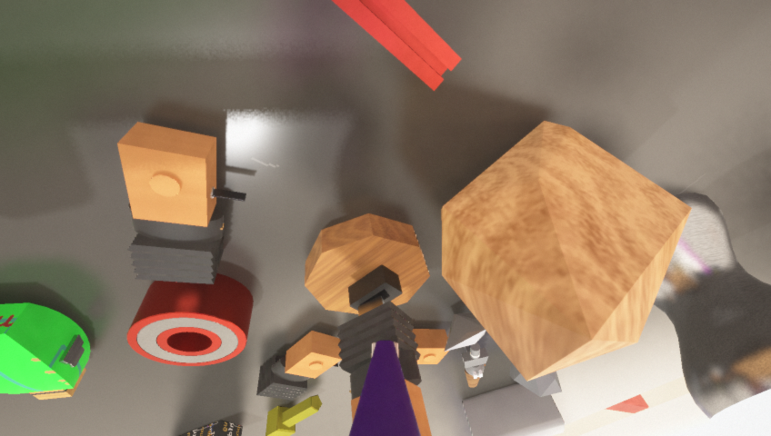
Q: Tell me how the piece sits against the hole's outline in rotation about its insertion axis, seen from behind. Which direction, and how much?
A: Clockwise, 9 degrees

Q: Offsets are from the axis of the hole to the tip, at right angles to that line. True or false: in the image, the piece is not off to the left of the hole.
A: False

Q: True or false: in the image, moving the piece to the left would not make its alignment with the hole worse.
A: False

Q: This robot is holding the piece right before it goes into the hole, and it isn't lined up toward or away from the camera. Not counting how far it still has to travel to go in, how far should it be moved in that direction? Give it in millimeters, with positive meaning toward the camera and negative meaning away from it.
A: +1 mm

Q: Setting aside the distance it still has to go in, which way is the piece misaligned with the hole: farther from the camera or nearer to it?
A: Farther

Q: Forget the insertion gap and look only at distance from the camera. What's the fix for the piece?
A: Move it toward the camera.
